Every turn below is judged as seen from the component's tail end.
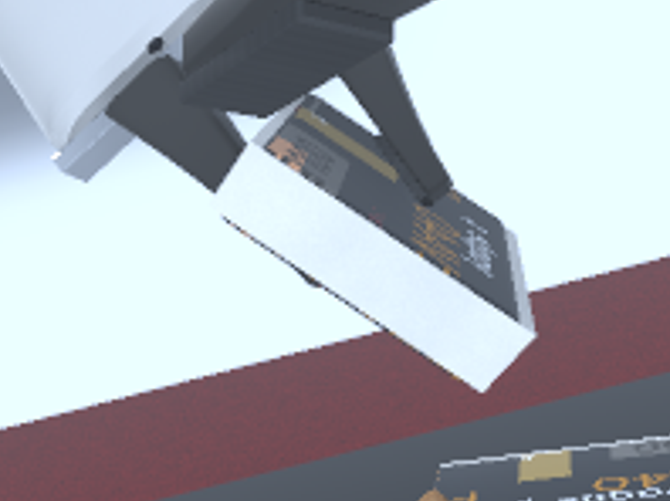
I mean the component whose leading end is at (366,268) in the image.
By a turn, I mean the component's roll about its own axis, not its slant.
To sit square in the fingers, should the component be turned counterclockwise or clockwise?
Counterclockwise
